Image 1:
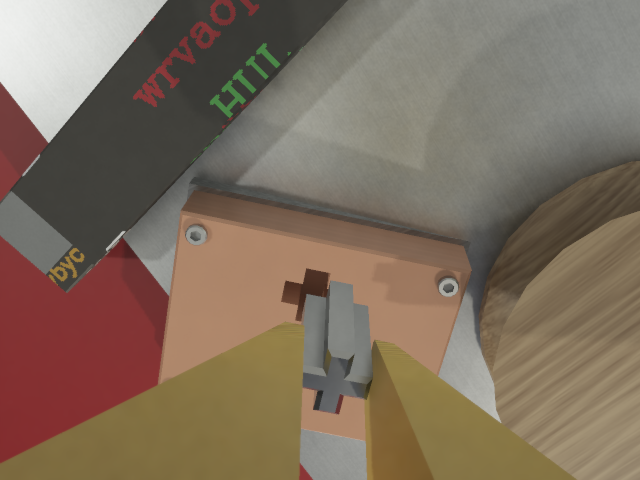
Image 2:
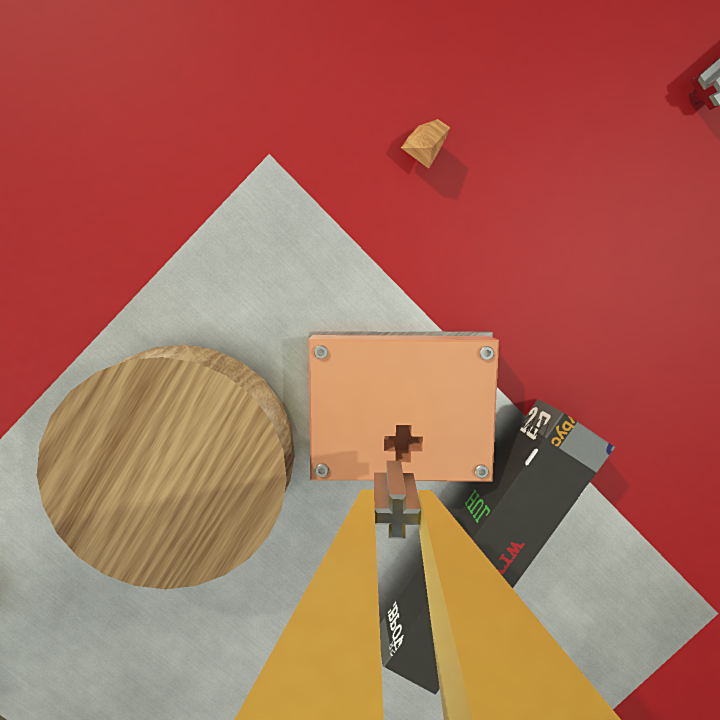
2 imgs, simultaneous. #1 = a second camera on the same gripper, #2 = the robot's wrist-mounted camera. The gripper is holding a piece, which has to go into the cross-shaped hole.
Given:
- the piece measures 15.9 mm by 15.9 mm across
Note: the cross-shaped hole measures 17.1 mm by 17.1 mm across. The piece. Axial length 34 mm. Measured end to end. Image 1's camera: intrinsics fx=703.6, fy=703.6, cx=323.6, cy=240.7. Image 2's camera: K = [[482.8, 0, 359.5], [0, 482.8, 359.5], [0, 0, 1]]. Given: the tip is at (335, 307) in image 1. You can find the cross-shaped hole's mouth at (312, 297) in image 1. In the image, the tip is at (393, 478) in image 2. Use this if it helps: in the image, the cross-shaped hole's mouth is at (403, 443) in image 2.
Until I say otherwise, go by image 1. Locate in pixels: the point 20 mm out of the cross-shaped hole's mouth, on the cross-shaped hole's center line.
(307, 332)
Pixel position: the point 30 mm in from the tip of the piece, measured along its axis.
(333, 373)
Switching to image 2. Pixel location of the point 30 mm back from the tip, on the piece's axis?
(396, 512)
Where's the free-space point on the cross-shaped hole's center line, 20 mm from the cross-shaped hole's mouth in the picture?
(407, 459)
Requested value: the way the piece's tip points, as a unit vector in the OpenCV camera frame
[0.03, -0.15, 0.99]
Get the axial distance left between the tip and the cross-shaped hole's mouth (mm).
19.1 mm
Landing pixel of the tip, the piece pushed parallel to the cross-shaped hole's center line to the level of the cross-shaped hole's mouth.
(390, 461)
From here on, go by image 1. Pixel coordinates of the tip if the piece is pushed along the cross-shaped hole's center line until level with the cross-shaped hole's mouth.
(337, 275)
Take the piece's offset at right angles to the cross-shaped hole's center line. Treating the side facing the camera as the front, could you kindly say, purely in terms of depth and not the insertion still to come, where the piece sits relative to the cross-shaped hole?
In front of it
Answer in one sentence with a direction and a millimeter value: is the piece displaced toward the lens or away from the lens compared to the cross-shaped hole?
It is displaced 7.7 mm toward the lens.
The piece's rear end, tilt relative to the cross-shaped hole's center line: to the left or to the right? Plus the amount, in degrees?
right, 1°
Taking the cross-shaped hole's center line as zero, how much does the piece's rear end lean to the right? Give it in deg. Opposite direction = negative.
1
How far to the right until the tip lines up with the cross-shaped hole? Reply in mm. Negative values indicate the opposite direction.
-6.4
